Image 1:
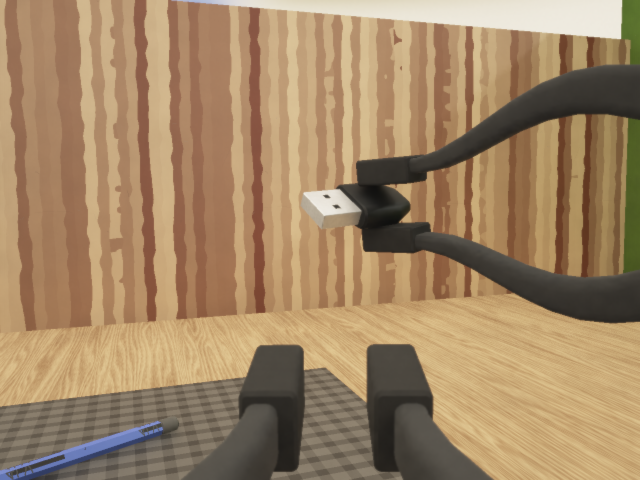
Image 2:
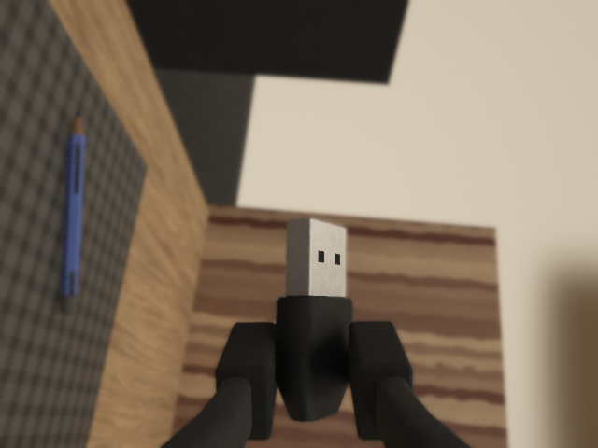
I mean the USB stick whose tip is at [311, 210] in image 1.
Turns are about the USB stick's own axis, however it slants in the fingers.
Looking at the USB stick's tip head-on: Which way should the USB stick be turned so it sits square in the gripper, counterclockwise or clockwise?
counterclockwise
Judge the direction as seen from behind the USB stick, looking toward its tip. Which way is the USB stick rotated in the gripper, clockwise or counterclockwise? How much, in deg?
31 degrees counterclockwise
